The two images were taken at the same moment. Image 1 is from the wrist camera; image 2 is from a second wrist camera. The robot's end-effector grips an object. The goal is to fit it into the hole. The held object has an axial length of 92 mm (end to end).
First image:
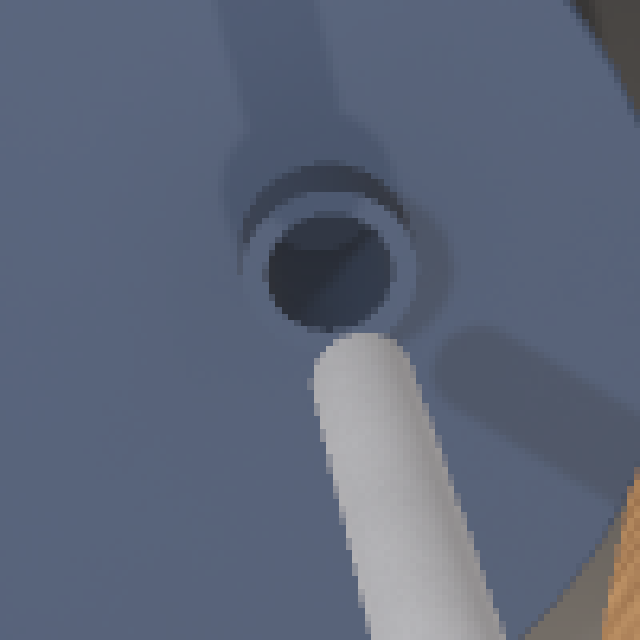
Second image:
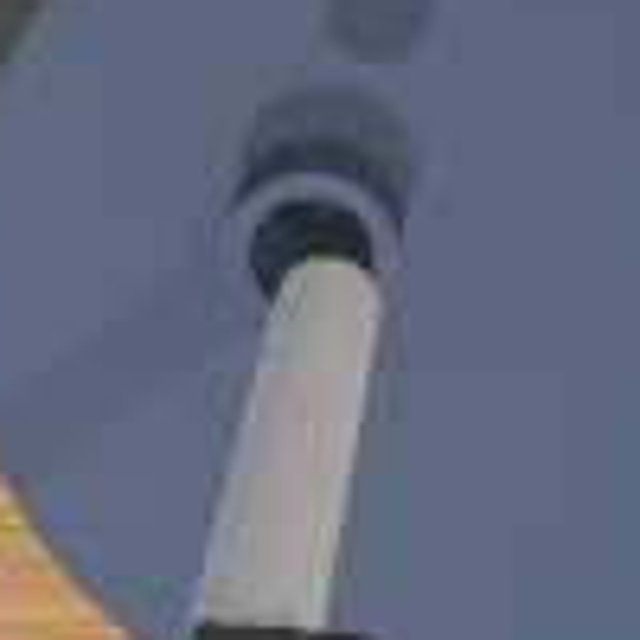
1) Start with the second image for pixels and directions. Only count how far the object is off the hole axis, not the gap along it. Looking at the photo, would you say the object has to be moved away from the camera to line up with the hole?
Yes

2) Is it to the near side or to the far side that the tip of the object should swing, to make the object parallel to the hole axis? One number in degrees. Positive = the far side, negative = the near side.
-1

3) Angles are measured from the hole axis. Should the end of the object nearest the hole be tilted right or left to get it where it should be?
left
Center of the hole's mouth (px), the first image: (329, 273)
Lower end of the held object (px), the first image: (362, 380)
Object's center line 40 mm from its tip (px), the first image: (427, 603)
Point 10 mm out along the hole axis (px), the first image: (336, 314)
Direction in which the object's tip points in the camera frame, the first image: [-0.14, -0.57, 0.81]
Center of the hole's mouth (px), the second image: (311, 257)
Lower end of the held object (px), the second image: (328, 306)
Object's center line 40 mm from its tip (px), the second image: (270, 560)
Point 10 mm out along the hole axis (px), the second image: (303, 309)
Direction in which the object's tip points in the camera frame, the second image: [0.12, -0.61, 0.79]
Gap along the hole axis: 16 mm
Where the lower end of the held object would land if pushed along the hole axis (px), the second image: (339, 222)
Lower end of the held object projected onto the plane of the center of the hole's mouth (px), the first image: (350, 310)

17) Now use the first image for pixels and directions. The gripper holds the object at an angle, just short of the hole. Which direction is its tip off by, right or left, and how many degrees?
Left, 3 degrees

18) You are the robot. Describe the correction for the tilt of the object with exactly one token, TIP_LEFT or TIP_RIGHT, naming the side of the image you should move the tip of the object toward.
TIP_RIGHT

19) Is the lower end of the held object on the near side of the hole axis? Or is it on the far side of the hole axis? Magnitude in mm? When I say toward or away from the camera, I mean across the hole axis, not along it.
Far side, 4 mm

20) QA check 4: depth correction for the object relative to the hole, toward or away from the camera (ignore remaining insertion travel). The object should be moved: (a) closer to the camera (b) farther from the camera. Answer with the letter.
a
